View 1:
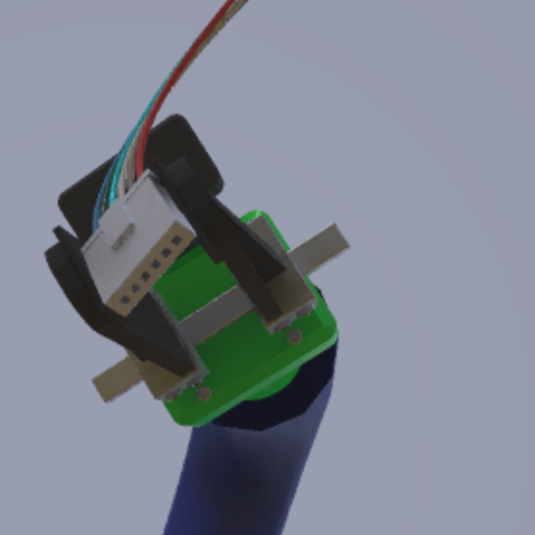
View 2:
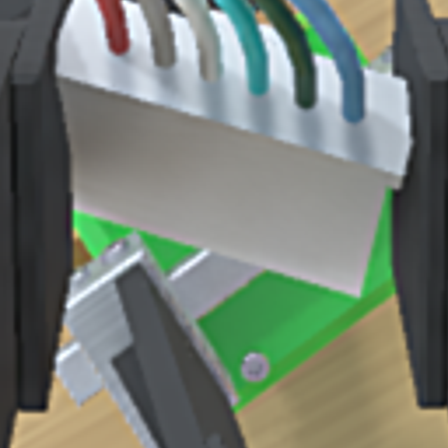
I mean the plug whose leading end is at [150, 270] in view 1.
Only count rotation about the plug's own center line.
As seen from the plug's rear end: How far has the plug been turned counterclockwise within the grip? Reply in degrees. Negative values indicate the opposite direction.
-17

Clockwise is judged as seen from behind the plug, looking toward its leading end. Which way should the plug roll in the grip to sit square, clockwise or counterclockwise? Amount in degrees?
17° counterclockwise

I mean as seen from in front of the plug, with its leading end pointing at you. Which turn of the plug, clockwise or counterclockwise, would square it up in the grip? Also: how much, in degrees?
17° clockwise
